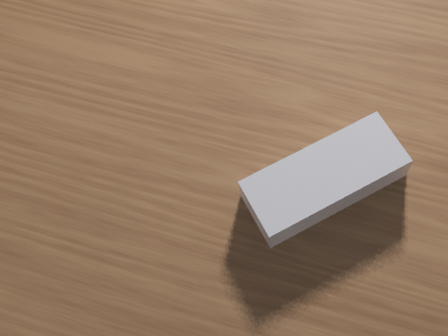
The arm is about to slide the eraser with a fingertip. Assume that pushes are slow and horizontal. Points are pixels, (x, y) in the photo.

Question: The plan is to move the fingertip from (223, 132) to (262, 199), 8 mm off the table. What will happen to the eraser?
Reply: It slides, and turns counterclockwise by about 25° (seen from above).
